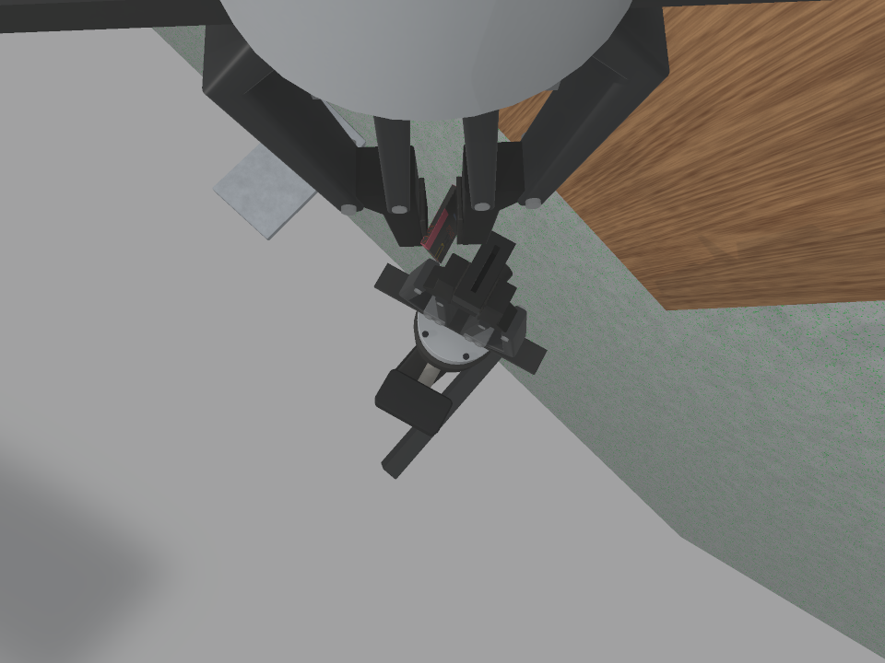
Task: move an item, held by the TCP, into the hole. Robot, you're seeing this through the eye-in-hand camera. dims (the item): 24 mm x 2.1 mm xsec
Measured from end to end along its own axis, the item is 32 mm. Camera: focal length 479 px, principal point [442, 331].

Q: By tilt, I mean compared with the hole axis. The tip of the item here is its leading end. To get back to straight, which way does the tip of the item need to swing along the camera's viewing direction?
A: Toward the camera

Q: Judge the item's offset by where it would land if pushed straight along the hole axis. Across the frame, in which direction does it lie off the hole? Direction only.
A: left

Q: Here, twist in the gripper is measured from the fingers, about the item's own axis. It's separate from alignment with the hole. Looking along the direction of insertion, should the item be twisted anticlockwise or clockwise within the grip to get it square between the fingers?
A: anticlockwise

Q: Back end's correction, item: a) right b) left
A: a

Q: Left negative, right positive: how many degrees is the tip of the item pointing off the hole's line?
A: 10.7°

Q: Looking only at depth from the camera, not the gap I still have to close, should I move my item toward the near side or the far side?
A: Toward the near side.

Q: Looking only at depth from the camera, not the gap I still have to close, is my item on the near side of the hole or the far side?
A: It's on the far side.
